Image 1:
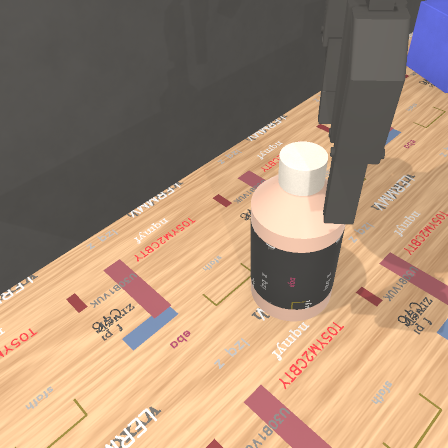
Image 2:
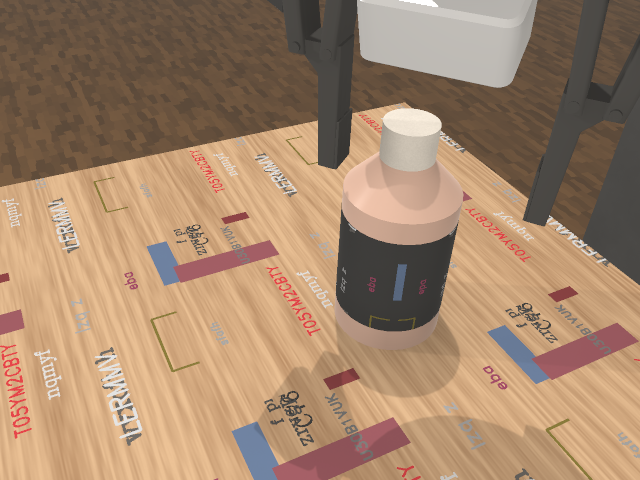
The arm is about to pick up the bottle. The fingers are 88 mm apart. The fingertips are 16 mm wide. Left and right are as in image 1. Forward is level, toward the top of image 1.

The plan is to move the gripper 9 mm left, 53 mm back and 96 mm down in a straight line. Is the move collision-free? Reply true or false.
false
